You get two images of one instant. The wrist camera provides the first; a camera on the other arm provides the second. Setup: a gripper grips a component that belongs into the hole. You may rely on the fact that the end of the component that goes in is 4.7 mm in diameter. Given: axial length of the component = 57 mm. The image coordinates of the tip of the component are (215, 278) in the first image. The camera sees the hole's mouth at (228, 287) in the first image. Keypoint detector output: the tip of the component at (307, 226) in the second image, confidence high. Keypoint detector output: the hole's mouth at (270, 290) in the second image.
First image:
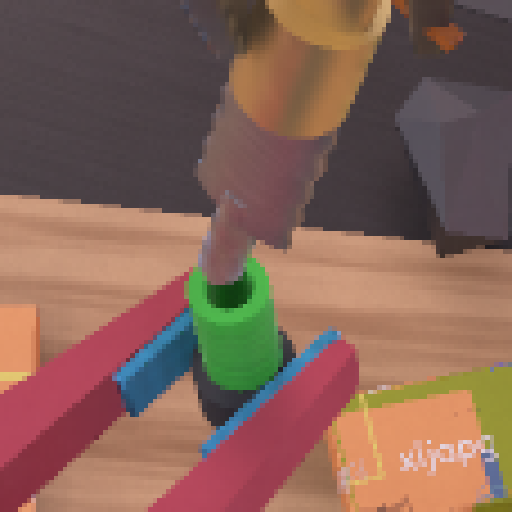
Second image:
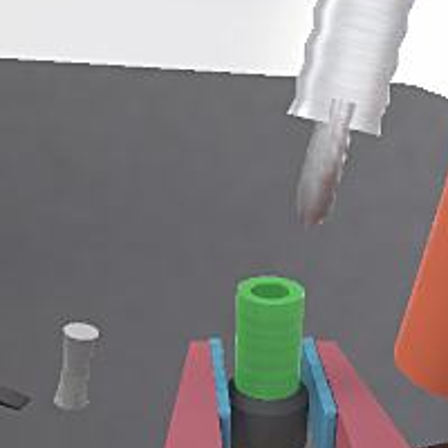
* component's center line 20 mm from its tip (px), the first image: (260, 164)
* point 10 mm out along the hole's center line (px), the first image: (217, 234)
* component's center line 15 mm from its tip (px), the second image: (338, 108)
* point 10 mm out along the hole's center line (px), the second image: (273, 219)
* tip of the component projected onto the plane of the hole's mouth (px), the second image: (303, 302)
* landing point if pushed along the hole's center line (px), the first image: (226, 332)
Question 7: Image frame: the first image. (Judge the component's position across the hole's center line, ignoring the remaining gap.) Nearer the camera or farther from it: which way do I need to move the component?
Farther from it.
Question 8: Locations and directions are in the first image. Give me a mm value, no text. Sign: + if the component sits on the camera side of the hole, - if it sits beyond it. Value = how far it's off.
5.4
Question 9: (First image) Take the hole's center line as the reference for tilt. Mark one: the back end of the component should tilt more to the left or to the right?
left
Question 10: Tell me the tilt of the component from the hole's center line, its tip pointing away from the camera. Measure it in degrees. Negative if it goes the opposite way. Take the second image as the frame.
-15
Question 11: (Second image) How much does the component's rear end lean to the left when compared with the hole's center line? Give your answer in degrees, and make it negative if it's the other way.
-11
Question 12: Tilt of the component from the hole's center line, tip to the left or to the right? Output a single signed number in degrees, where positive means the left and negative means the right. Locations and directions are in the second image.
11
